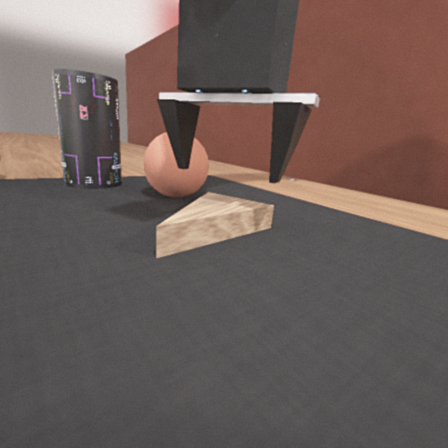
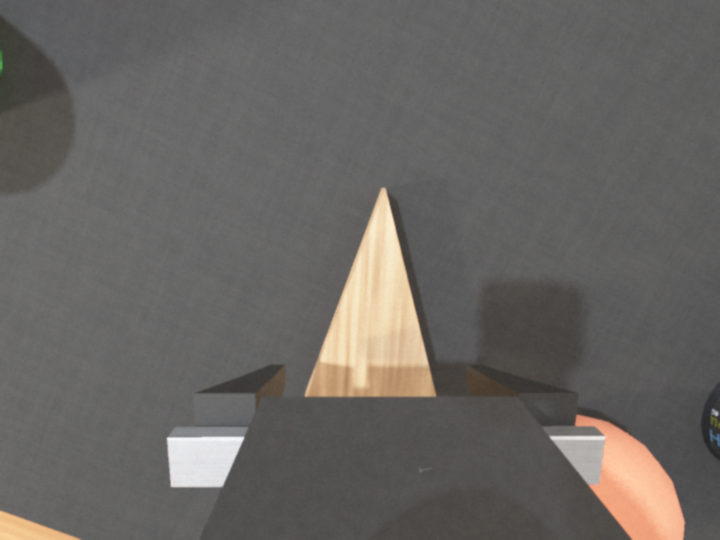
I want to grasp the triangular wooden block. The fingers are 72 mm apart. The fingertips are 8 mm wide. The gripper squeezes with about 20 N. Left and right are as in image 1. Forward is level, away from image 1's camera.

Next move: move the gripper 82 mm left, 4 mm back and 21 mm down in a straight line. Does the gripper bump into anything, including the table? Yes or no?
No
